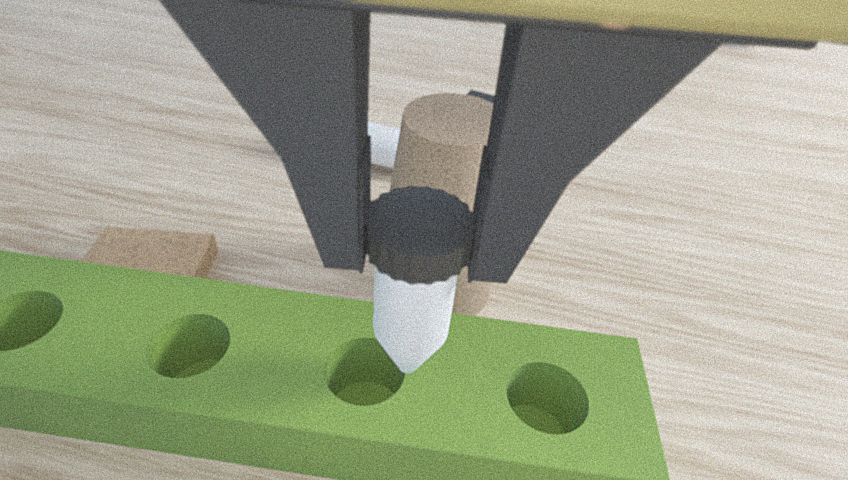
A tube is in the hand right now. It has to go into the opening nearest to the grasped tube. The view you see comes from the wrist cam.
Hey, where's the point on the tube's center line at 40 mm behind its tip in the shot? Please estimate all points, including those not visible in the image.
(418, 238)
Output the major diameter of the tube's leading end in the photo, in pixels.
17 px
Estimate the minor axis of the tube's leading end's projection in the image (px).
14 px
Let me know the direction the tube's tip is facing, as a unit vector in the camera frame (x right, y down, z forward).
[-0.06, 0.74, 0.67]
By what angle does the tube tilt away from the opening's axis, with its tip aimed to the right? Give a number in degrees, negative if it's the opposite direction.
0
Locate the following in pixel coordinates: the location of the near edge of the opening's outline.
(362, 405)
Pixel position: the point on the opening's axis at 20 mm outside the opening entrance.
(365, 314)
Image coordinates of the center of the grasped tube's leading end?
(407, 366)
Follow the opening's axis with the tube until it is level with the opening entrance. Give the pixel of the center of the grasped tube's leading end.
(406, 372)
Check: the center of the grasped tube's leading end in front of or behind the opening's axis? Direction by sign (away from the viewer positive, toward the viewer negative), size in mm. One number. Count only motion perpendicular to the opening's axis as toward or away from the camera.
0
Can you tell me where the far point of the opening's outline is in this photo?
(367, 337)
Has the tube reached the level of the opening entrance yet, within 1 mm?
no
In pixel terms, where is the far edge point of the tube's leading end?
(407, 358)
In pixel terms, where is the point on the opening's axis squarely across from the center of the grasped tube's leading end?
(365, 363)
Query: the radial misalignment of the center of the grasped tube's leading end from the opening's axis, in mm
10 mm
